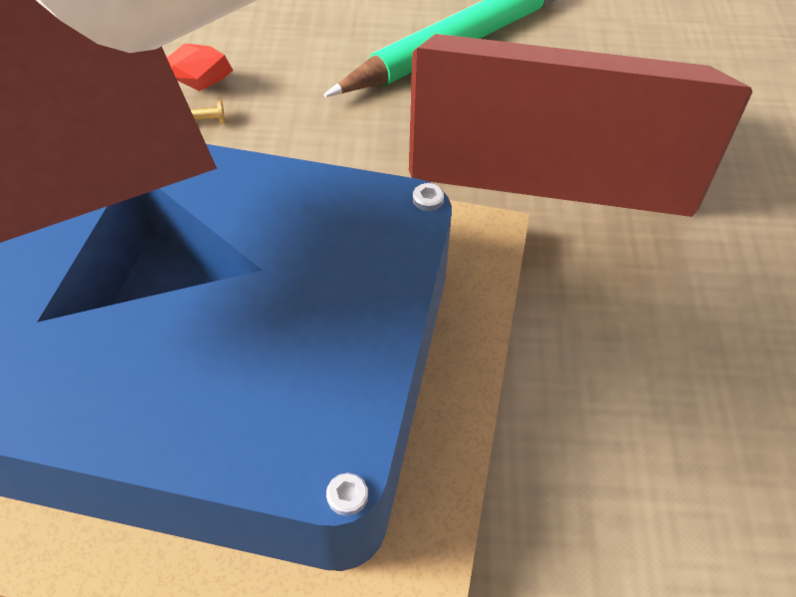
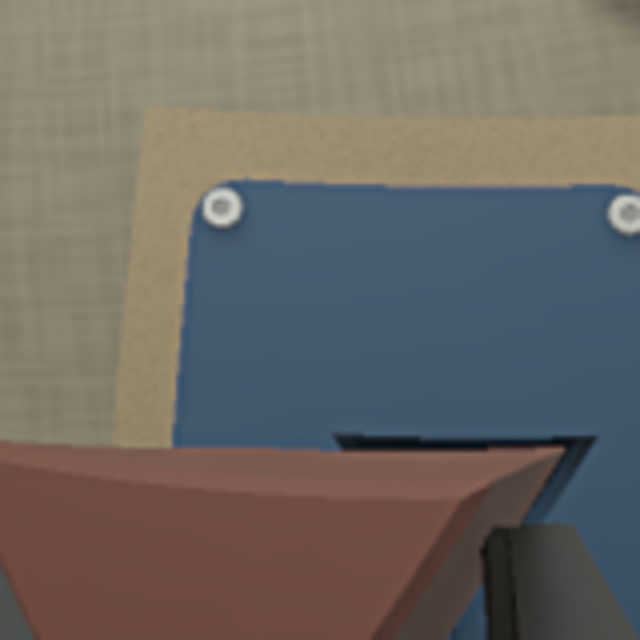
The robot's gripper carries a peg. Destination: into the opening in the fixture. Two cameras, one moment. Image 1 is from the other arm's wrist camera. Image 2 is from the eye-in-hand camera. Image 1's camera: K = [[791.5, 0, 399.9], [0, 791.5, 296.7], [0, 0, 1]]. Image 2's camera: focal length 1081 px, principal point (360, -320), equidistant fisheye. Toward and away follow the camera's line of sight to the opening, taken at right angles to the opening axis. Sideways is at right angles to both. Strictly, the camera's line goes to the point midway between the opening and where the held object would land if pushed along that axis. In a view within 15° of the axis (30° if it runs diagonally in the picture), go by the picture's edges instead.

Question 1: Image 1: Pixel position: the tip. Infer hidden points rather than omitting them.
(78, 161)
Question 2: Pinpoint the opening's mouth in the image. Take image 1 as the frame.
(144, 248)
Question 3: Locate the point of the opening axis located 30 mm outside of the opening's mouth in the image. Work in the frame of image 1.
(100, 130)
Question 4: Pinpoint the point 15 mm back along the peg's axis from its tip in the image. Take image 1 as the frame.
(33, 95)
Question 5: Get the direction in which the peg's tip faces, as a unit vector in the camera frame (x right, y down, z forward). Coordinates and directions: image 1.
[0.08, 0.48, 0.87]
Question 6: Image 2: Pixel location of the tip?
(406, 535)
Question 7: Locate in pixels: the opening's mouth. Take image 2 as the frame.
(462, 508)
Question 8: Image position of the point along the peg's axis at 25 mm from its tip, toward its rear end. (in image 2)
(361, 556)
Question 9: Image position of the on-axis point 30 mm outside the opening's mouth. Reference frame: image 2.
(463, 540)
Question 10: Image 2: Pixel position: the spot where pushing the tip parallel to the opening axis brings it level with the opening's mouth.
(415, 505)
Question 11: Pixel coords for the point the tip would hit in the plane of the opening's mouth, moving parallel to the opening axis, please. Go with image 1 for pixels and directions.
(127, 276)
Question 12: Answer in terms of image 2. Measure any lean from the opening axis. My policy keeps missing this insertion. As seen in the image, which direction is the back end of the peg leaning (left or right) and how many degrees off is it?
Left, 8.8 degrees
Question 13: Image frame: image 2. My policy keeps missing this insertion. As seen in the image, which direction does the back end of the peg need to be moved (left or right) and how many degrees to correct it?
Right, 8.8 degrees
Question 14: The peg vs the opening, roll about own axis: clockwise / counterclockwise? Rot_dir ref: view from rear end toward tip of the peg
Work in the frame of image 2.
counterclockwise
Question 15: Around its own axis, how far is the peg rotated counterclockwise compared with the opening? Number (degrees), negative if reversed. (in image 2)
+2.6
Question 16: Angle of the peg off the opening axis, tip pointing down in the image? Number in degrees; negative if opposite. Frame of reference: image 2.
+4.1
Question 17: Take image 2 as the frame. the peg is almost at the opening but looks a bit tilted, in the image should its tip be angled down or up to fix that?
its tip should be angled up.
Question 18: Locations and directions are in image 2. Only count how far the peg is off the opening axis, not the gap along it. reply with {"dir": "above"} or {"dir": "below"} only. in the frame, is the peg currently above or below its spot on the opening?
{"dir": "above"}
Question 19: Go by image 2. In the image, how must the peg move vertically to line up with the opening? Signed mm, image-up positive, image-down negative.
-0.8 mm
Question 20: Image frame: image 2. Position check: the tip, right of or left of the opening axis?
left
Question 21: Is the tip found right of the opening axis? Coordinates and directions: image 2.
no
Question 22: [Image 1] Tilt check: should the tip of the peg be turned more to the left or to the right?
left
